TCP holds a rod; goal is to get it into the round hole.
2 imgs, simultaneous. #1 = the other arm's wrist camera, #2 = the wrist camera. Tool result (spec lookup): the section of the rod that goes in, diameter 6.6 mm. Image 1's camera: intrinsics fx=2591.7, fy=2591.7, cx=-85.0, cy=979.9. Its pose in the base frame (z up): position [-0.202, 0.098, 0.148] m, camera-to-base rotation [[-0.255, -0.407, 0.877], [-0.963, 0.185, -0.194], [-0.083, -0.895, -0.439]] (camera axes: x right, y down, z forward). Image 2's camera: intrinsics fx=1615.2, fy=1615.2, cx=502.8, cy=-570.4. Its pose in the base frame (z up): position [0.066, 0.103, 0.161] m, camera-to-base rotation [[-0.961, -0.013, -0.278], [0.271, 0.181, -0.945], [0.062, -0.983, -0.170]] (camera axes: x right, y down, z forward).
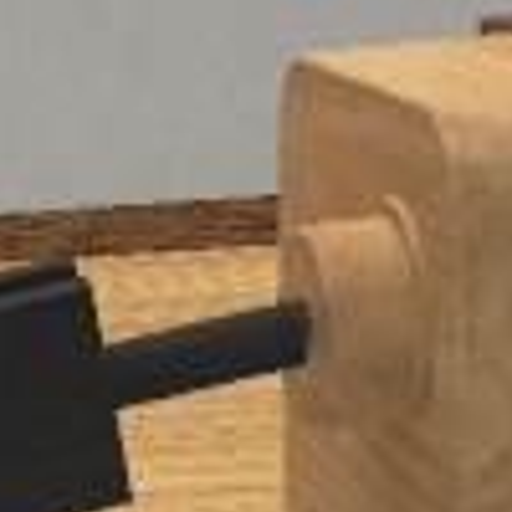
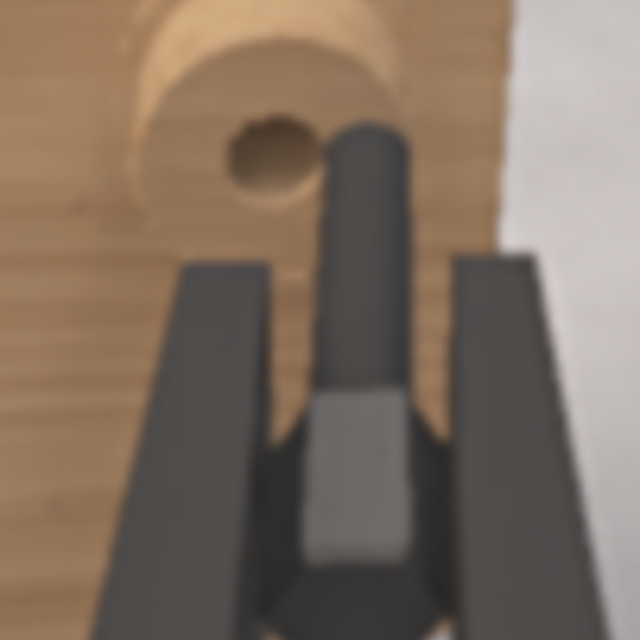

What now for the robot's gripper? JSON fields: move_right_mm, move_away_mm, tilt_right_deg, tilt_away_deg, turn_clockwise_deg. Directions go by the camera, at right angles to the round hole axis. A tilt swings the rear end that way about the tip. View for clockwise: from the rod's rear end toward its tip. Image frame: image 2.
{"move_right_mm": -6.8, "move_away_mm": 0.7, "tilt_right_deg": 6, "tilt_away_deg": -7, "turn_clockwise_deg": 0}

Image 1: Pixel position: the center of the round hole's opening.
(302, 330)

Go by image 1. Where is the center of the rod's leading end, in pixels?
(298, 332)

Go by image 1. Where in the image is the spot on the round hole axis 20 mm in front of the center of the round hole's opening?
(111, 352)

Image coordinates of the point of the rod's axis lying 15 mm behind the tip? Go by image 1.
(151, 367)

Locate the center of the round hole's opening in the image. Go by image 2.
(273, 159)

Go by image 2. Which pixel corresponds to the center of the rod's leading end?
(367, 158)

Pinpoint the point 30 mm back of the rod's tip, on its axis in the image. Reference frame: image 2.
(357, 559)

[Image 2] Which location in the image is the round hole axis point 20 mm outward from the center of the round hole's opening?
(278, 360)

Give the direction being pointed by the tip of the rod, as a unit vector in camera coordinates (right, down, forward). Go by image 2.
[-0.06, -0.31, 0.95]

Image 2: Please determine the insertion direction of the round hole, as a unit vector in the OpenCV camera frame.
[-0.15, -0.18, 0.97]

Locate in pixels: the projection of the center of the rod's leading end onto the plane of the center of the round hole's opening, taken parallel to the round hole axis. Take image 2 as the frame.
(365, 139)

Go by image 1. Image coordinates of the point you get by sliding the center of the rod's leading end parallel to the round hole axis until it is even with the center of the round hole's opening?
(320, 330)

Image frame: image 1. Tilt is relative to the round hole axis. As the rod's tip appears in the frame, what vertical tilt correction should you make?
Tip tilted down
